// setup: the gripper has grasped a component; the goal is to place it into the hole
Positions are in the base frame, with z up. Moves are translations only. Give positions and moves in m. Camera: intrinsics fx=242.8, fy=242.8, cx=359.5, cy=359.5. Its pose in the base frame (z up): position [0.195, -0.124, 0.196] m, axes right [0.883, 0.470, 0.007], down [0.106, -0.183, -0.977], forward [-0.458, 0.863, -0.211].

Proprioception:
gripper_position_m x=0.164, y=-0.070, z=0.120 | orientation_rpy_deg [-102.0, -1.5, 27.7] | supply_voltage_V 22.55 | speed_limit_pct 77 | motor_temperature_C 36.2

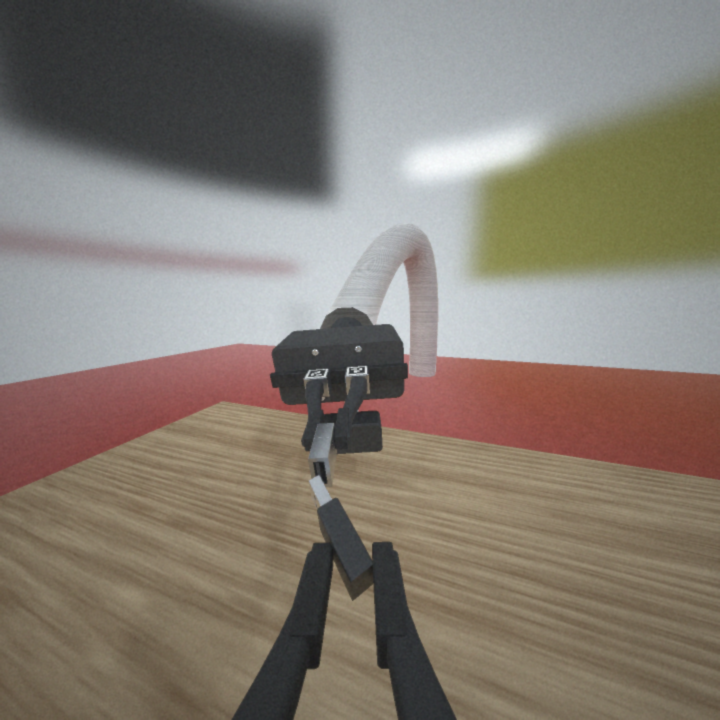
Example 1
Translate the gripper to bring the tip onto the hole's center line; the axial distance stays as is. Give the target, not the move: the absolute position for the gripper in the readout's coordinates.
x=0.165, y=-0.070, z=0.121
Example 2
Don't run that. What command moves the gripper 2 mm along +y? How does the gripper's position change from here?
x=0.000, y=0.002, z=0.000
